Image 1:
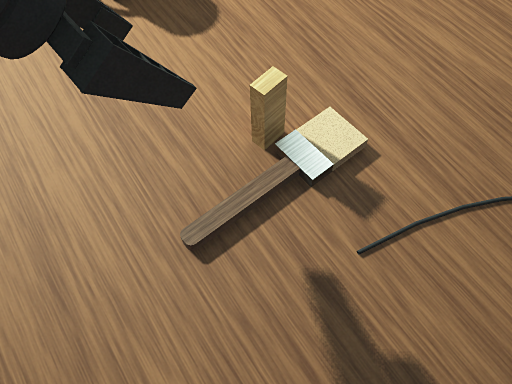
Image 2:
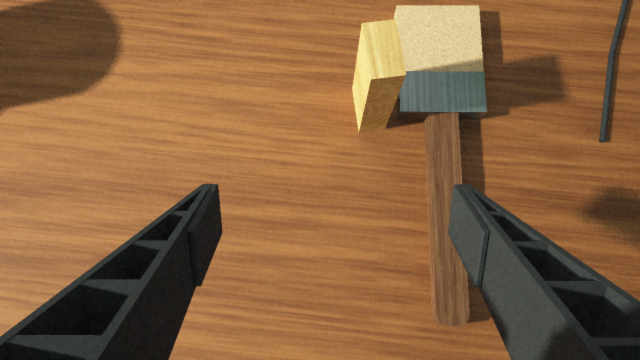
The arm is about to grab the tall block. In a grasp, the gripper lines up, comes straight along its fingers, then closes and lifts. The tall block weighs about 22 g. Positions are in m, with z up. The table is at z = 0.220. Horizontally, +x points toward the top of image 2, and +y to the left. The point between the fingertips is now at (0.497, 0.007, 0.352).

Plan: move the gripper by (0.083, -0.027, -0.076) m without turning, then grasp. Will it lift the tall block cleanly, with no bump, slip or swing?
Yes.
